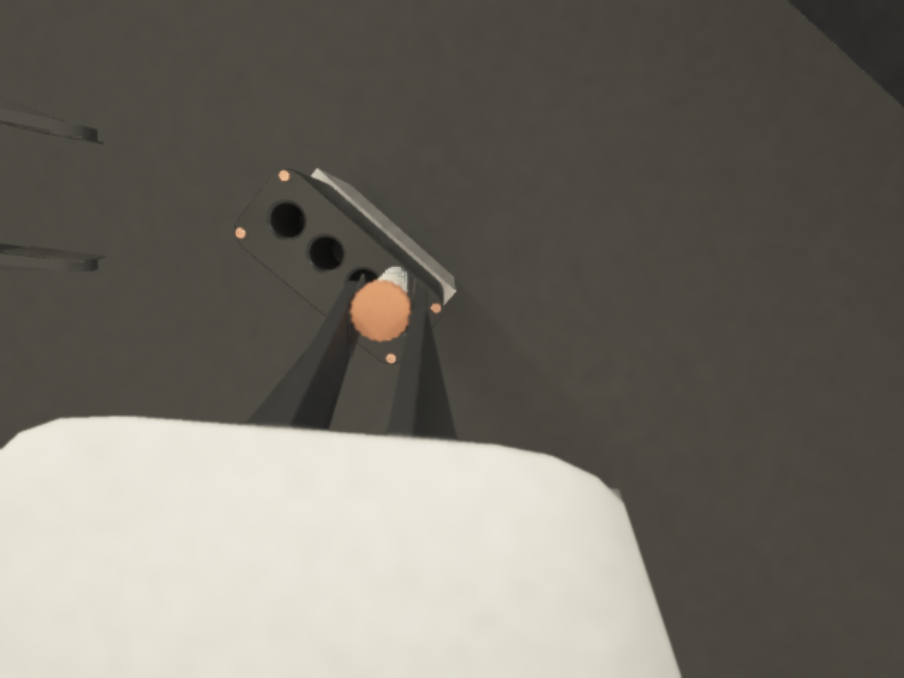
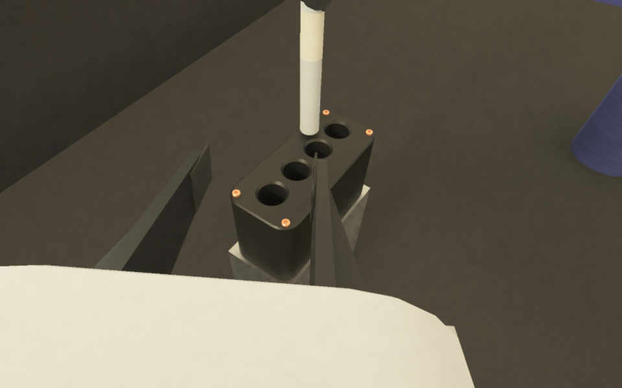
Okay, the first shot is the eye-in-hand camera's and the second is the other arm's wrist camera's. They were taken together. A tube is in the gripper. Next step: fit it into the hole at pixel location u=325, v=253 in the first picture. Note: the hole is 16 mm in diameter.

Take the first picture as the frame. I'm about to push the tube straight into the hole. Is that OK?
No. Swing the tube's rear end 4° left, pivoting on its tip. Move the tube 33 mm left and 12 mm toward the top of the picture. Then slide it straight in.
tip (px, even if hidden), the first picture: (395, 279)
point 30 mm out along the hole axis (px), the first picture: (306, 257)
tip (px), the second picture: (309, 130)
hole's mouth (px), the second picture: (296, 169)
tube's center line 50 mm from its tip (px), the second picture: (311, 54)
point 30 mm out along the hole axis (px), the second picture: (297, 129)
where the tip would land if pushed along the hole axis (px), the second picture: (309, 132)
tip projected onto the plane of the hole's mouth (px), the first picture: (396, 278)
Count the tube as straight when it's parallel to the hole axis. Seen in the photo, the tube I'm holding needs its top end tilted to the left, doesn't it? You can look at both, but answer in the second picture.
No
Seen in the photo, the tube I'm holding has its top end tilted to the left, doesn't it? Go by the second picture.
Yes
